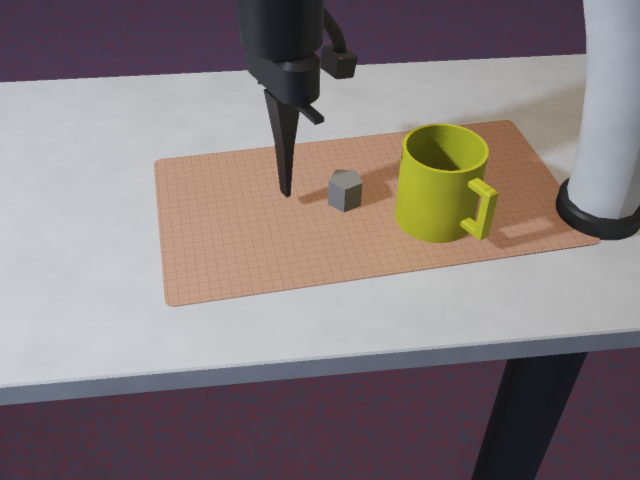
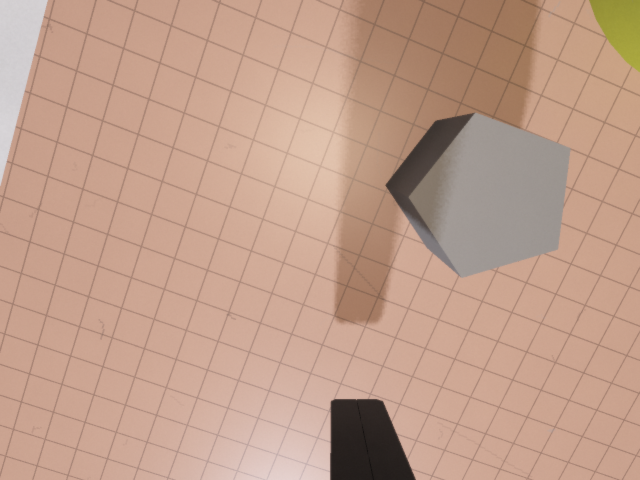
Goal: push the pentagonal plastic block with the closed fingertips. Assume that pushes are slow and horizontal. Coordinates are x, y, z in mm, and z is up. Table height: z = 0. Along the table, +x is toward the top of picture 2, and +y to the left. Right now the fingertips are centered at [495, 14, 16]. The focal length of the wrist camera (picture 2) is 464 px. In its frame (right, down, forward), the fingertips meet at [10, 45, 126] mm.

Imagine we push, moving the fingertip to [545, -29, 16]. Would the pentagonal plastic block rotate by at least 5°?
Yes.

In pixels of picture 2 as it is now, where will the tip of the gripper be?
[529, 223]

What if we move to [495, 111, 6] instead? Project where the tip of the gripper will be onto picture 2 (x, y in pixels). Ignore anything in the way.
[12, 391]
